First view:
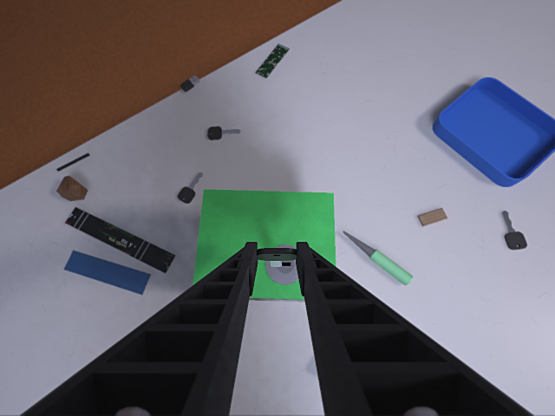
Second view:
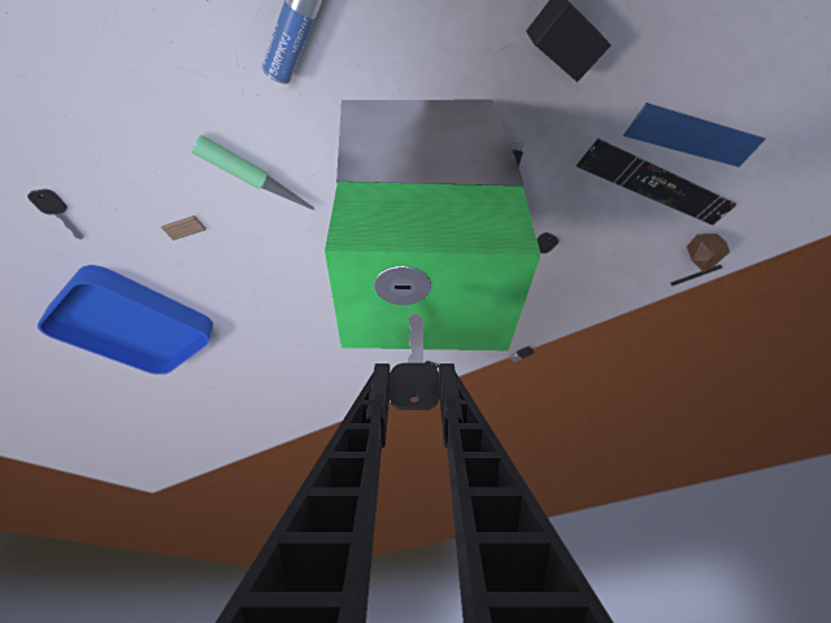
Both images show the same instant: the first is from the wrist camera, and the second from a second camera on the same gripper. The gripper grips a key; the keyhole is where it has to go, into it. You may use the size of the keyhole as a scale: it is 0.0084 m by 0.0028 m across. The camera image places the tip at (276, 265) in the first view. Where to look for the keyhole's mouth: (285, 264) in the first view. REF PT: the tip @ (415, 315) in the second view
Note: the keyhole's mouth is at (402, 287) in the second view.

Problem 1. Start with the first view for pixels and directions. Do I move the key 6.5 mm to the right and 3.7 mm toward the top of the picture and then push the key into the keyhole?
Yes. It's already straight, so go ahead.

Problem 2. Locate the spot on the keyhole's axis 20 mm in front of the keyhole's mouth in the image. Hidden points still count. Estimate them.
(286, 260)

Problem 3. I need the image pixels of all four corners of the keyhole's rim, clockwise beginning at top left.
(279, 262), (290, 262), (290, 266), (279, 265)

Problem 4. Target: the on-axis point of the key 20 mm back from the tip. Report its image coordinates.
(276, 260)

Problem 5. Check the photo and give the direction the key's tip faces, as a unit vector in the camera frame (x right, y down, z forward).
[-0.01, 0.33, 0.94]

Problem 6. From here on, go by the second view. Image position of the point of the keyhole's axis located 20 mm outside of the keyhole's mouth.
(401, 317)

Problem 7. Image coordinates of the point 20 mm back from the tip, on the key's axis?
(414, 350)

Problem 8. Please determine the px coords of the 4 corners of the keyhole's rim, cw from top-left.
(394, 285), (410, 285), (410, 289), (394, 289)

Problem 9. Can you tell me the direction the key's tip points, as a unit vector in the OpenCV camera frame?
[0.01, -0.79, 0.62]

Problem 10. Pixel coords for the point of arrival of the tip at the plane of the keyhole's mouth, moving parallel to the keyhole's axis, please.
(415, 282)

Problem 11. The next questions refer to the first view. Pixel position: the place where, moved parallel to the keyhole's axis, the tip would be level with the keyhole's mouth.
(276, 269)

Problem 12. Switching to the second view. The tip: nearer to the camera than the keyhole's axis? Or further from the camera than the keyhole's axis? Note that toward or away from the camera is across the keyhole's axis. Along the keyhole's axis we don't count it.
Nearer

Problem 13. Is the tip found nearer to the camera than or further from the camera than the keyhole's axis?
Nearer

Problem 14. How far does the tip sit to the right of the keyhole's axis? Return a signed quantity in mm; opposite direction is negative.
6.4

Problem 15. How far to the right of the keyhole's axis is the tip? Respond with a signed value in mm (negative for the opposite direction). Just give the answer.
6.4
